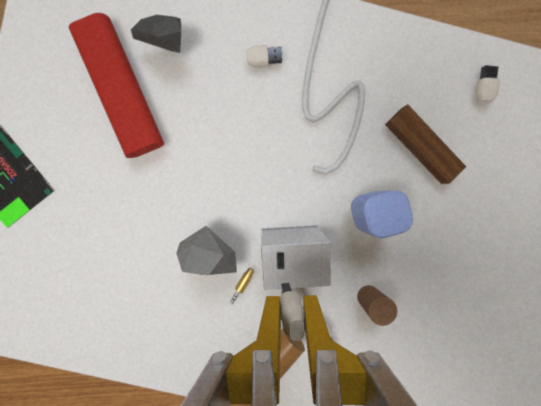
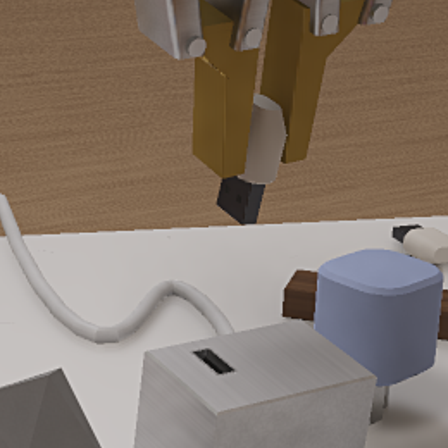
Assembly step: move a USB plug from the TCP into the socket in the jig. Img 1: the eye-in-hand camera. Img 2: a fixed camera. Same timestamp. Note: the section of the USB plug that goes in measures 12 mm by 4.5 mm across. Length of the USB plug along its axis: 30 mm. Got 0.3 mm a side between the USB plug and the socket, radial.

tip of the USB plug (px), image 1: (285, 292)
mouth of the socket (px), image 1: (280, 260)
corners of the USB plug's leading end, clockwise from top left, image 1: (281, 283), (289, 282), (289, 301), (281, 302)
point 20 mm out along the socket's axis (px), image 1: (282, 272)
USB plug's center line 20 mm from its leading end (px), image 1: (292, 315)
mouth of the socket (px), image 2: (213, 361)
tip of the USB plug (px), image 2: (235, 214)
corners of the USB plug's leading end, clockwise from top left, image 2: (215, 204), (229, 203), (256, 224), (241, 225)
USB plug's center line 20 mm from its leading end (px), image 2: (253, 140)
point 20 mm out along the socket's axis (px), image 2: (222, 292)
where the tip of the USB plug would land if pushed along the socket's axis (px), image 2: (215, 363)
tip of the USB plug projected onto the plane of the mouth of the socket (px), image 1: (280, 262)
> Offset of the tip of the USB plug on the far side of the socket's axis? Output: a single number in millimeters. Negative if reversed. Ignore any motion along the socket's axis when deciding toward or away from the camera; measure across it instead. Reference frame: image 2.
-1.0
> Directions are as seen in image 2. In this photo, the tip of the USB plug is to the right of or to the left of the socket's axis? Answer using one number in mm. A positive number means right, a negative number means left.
0.7
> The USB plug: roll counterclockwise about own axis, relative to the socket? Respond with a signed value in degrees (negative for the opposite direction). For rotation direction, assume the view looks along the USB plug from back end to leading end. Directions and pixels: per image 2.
0
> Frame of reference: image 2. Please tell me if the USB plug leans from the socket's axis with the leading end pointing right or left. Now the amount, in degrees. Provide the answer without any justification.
6 degrees left
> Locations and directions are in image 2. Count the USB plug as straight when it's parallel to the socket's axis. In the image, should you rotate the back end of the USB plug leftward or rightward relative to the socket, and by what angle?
Leftward, 6°
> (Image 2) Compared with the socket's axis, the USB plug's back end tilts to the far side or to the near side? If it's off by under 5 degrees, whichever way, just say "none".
none
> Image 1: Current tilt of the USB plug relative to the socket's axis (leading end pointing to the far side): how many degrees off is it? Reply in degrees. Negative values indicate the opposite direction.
-3
